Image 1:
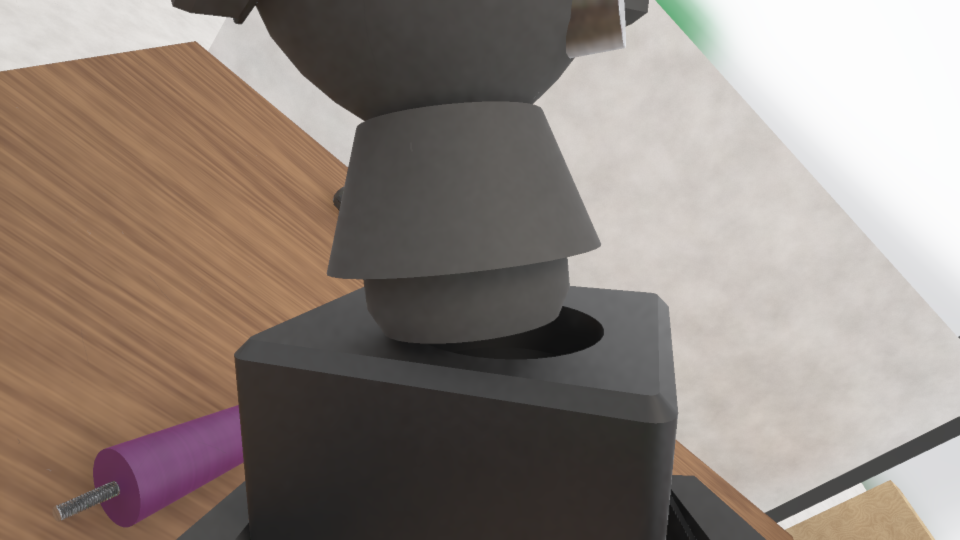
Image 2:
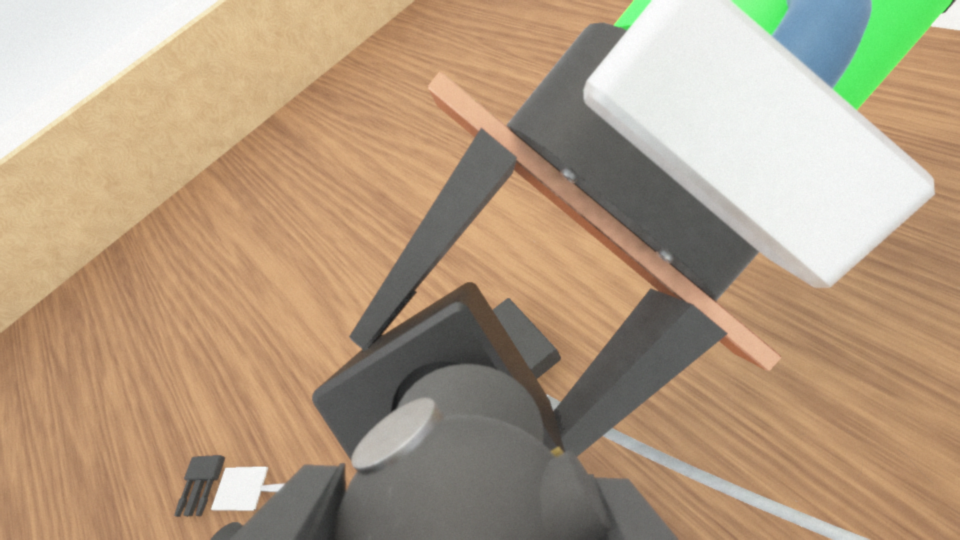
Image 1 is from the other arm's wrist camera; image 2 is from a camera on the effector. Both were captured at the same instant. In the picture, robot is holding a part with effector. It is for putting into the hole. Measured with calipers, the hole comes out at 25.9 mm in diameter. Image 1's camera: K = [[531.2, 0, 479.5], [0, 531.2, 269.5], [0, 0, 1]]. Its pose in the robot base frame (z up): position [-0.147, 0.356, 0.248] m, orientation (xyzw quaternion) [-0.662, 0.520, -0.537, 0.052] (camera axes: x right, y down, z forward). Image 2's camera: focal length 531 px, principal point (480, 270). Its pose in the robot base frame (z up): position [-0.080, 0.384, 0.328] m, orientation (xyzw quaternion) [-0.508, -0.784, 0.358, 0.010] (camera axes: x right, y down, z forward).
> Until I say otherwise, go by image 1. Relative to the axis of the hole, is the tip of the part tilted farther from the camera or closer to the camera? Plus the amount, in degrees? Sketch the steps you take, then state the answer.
If it were straight, the part would be seen about 73° from end-on
It's seen about 78° from end-on
Its tail end leans 78 - 73 = 5° farther from the camera, so its tip points closer to the camera
=> 5 degrees closer

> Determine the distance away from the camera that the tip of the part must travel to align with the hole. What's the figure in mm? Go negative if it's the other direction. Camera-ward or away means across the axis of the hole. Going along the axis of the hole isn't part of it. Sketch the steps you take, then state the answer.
Image 1: tip at (471, 319), hole at (506, 323)
Image 2: tip at (468, 417), hole at (444, 413)
Let g be the gap along the axis, d the offset away from image 1's camera, and s the offset to the right in image 1
s ≈ -4.6 mm
In image 1 it looks 0.4 mm out along the axis: 0.95 g + 0.31 d + 0.01 s = 0.4
In image 2 it looks -0.9 mm out along the axis: 0.35 g + 0.85 d - 0.39 s = -0.9
Solving: g = 1.7 mm, d = -3.9 mm
=> +3.9

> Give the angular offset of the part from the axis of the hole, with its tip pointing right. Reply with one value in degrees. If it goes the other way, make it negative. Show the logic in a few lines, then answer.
Tip at (471, 319)
30 mm back along its center line: (445, 76)
If it were straight, that would be at (473, 70)
The difference has a component of 30.0 px left
At about 8.45 px/mm, that's 30.0 / 8.45 = 3.6 mm
Its tail end leans asin(3.6 / 30) = 7° that way, so its tip points right
=> +7
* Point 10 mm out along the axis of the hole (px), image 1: (508, 250)
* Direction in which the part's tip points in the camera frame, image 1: [0.10, 0.99, 0.12]
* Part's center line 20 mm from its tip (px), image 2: (466, 465)
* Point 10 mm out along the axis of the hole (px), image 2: (439, 429)
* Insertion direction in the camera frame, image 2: [0.04, -0.08, 1.00]
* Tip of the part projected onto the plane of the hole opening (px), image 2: (469, 414)
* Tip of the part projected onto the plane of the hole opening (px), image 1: (471, 332)
